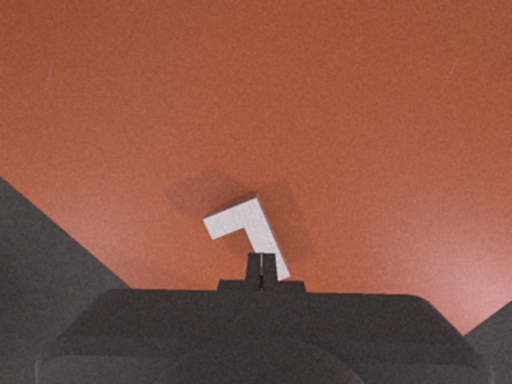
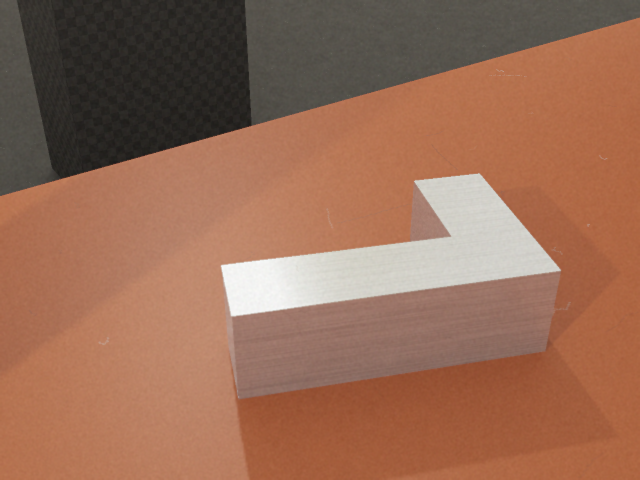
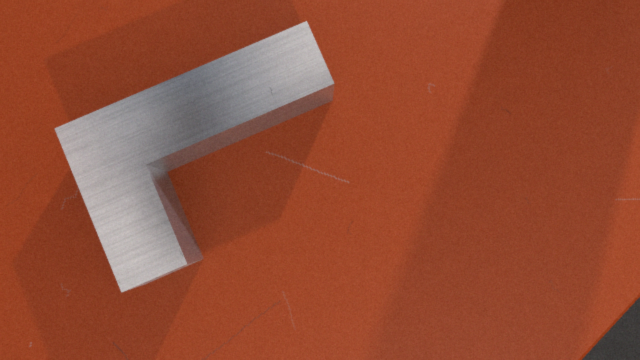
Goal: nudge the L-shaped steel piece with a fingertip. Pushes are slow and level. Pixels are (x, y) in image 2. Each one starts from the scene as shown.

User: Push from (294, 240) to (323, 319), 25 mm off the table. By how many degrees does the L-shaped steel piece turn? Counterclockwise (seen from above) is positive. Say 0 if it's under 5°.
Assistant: 29

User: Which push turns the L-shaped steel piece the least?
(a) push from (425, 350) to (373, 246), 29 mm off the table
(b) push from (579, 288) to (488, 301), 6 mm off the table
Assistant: (b)

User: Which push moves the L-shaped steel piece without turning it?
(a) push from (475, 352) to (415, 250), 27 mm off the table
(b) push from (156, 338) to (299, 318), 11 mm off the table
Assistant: (b)

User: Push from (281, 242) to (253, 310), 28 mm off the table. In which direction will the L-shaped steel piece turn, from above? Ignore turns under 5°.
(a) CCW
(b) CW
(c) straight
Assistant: a

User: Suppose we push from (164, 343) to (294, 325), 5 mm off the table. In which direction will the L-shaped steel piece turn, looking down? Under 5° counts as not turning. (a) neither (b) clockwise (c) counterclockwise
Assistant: a

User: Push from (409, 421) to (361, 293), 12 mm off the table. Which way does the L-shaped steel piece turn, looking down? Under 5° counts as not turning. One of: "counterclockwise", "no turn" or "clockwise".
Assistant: clockwise

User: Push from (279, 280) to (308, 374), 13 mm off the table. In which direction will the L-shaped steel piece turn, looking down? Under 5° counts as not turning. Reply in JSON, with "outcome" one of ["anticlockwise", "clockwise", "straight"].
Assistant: {"outcome": "anticlockwise"}

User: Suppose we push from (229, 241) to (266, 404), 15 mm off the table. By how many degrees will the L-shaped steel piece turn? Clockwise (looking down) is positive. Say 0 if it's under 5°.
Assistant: -36

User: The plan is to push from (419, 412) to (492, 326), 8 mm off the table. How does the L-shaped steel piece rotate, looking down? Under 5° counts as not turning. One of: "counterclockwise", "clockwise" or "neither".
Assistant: counterclockwise
